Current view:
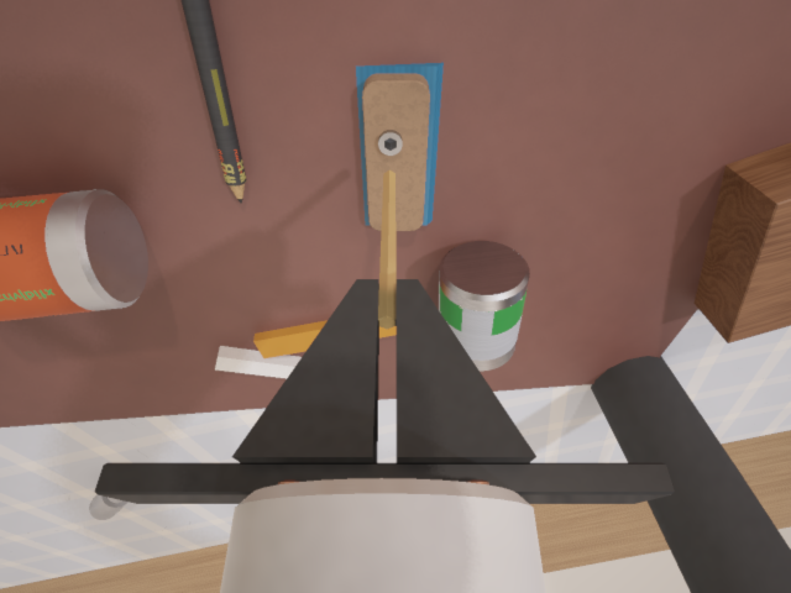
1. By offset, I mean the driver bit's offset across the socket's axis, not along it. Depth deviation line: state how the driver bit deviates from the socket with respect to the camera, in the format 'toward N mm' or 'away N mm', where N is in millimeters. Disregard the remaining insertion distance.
away 3 mm

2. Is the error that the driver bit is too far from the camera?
Yes
